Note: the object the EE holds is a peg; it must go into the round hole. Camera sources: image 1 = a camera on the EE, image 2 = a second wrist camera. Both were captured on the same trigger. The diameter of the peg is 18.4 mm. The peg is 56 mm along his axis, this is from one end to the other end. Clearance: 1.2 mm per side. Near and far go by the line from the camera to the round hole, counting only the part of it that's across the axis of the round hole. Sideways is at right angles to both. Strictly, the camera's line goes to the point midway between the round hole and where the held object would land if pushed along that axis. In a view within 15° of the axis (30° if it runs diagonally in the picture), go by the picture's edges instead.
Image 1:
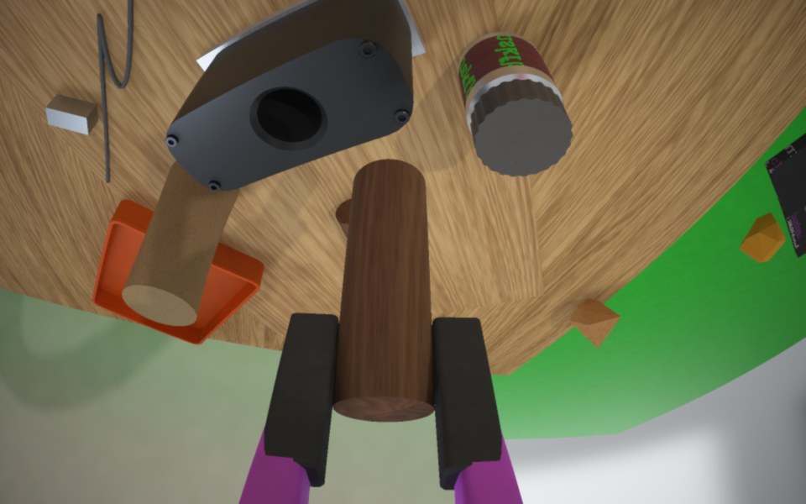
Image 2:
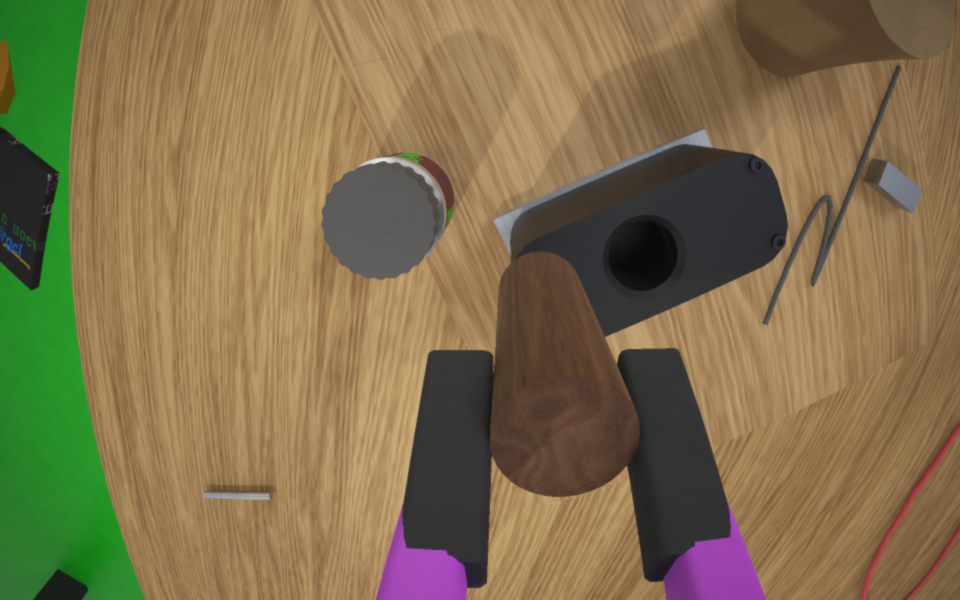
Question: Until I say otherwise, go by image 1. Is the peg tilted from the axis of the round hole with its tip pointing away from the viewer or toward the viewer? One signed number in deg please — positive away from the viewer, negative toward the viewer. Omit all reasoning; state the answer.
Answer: 0
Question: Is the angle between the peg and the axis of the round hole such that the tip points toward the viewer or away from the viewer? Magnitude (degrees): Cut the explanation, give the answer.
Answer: 0°
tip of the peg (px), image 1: x=389, y=186
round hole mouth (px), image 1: x=287, y=120
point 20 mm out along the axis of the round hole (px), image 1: x=274, y=163
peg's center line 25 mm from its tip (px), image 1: x=386, y=268
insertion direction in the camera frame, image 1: [0.00, -0.81, 0.59]
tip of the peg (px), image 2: x=539, y=291
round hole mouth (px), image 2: x=645, y=258
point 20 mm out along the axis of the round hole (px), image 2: x=666, y=279
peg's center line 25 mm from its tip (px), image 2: x=548, y=337
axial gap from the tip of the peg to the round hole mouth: 28.3 mm
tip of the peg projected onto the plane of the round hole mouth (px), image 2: x=533, y=258
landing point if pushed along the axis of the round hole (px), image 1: x=391, y=120
